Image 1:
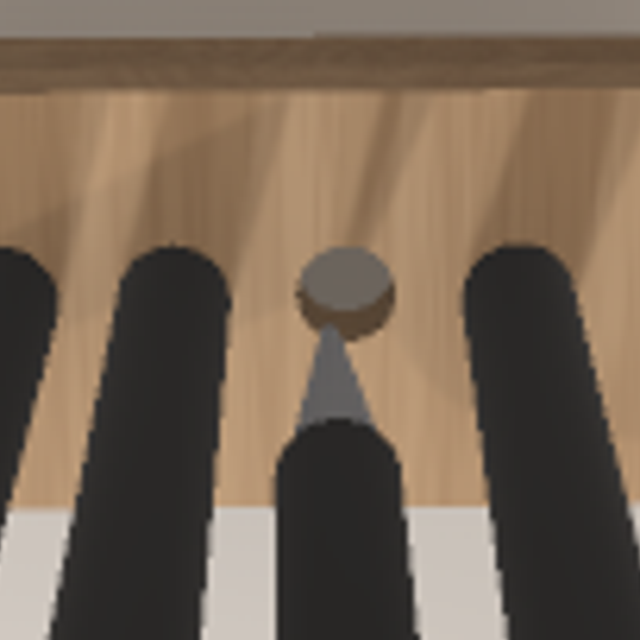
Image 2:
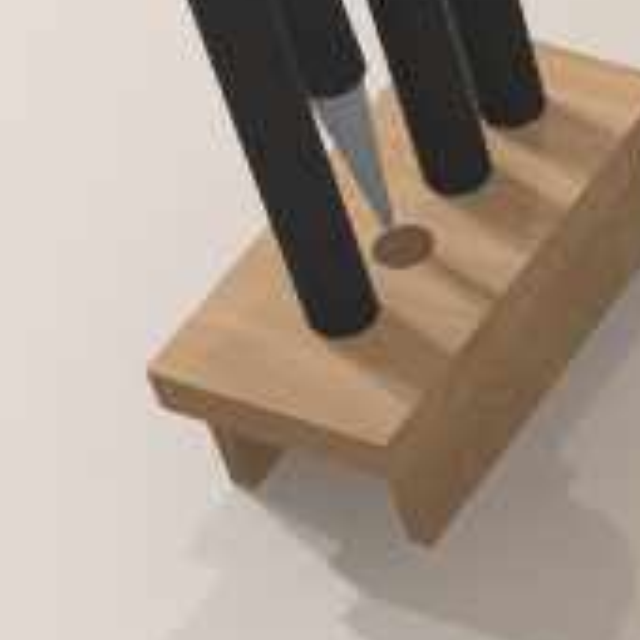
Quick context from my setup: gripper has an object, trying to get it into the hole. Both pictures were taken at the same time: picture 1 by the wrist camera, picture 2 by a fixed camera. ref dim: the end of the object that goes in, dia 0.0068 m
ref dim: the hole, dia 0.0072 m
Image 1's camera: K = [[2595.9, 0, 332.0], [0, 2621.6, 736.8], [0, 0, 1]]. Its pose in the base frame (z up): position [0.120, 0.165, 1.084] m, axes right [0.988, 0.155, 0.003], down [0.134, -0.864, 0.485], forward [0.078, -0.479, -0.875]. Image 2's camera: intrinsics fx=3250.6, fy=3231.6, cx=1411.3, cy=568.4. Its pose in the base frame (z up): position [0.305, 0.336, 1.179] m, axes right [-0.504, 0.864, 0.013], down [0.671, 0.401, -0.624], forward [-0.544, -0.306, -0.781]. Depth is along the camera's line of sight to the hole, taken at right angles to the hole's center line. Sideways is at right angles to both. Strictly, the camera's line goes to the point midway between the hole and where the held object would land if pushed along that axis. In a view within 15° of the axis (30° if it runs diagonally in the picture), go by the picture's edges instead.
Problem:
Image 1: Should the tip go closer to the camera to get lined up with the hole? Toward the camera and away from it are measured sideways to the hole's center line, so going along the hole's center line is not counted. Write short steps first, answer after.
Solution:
Image 1: tip at x=329, y=333, hole at x=346, y=294
Image 2: tip at x=388, y=224, hole at x=403, y=246
Let g be the gap along the axis, d the offset away from image 1's camera, and s the offset to the right in image 1
s ≈ -1.2 mm
In image 1 it looks 2.7 mm out along the axis: 0.33 g + 0.94 d + 0.01 s = 2.7
In image 2 it looks 2.9 mm out along the axis: 0.73 g + 0.47 d - 0.5 s = 2.9
Solving: g = 1.7 mm, d = 2.3 mm
So: Yes
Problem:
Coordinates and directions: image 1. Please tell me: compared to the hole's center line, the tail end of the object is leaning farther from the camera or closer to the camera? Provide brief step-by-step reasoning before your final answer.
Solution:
Tip at x=329, y=333
30 mm back along its center line: x=340, y=518
If it were straight, that would be at x=331, y=503
The difference has a component of 14.6 px farther from the camera
At about 14.82 px/mm, that's 14.6 / 14.82 = 1.0 mm
Its tail end leans asin(1.0 / 30) = 2° that way, so its tip points closer to the camera
So: Farther
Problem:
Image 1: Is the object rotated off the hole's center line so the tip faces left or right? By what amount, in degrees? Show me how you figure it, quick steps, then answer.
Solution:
Tip at x=329, y=333
30 mm back along its center line: x=340, y=518
If it were straight, that would be at x=331, y=503
The difference has a component of 9.0 px right
At about 16.01 px/mm, that's 9.0 / 16.01 = 0.6 mm
Its tail end leans asin(0.6 / 30) = 1° that way, so its tip points left
So: 1° left
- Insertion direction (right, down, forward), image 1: [0.00, -0.48, 0.87]
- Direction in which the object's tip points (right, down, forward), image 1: [-0.02, -0.51, 0.86]
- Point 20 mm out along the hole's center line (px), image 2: x=362, y=122
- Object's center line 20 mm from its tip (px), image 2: x=340, y=100
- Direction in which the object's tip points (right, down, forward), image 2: [0.02, 0.62, 0.78]
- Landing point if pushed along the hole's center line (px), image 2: x=391, y=234
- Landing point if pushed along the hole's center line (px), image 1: x=329, y=325
